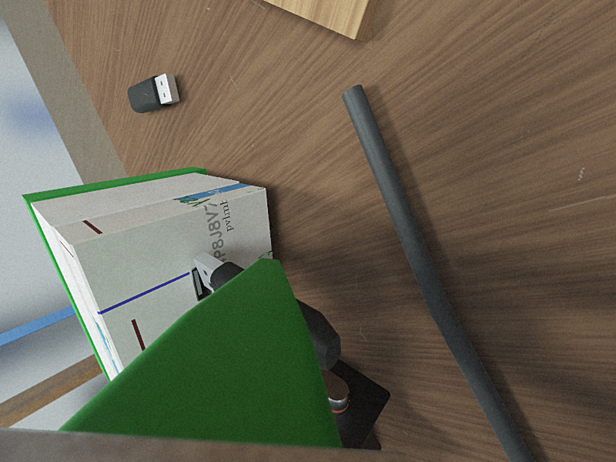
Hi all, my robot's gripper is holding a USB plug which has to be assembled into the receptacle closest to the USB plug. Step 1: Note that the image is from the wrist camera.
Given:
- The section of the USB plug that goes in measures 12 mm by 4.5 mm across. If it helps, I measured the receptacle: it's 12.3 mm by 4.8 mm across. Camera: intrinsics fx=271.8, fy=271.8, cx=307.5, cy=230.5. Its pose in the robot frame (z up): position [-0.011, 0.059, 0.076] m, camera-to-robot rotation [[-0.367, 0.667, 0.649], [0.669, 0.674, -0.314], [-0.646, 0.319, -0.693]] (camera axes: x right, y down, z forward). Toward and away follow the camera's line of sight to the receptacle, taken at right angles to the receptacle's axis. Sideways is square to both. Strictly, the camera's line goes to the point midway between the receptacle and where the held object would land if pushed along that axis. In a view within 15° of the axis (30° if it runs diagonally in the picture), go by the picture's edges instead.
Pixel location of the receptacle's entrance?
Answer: (201, 282)
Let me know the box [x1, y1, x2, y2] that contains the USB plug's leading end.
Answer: [192, 251, 215, 285]
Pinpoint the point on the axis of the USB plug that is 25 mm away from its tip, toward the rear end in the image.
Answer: (252, 300)
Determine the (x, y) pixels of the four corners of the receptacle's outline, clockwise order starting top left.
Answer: (191, 269), (204, 264), (210, 294), (198, 300)
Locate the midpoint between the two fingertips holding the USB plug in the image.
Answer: (265, 309)
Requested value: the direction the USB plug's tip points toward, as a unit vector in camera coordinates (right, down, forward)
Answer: [-0.77, -0.27, 0.58]
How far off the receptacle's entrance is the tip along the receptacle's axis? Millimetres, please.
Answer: 1.7 mm
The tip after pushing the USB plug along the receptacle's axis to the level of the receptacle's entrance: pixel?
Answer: (201, 267)
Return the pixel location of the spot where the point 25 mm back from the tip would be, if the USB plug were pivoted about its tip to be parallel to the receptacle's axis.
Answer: (252, 296)
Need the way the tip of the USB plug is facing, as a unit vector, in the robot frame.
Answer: [0.48, -0.88, 0.00]
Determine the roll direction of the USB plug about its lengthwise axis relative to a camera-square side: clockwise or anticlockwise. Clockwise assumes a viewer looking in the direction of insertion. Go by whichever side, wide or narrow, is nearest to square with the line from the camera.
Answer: Clockwise
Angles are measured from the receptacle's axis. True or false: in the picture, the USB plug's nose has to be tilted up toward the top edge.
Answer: False
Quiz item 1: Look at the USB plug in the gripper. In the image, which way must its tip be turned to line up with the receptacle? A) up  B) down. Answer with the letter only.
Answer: B
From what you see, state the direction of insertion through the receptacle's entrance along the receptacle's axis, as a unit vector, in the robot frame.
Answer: [0.52, -0.85, 0.00]
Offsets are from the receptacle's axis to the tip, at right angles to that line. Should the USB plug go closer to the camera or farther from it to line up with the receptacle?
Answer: Farther
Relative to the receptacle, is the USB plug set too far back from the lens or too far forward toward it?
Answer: Too far forward toward the lens, 3.7 mm.
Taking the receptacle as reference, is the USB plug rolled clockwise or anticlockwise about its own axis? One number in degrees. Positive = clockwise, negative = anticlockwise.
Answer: -10
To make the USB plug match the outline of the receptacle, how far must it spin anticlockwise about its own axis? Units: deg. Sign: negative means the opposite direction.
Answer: -10
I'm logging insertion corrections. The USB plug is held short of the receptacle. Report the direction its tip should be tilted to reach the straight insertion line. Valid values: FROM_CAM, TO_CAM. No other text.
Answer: FROM_CAM
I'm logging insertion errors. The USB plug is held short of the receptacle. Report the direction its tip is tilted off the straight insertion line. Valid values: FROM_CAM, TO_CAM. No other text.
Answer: TO_CAM
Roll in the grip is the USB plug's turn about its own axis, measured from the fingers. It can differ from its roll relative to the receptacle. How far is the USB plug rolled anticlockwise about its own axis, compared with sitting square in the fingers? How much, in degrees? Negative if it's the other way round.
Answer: 21
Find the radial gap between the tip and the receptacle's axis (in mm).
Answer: 5.6
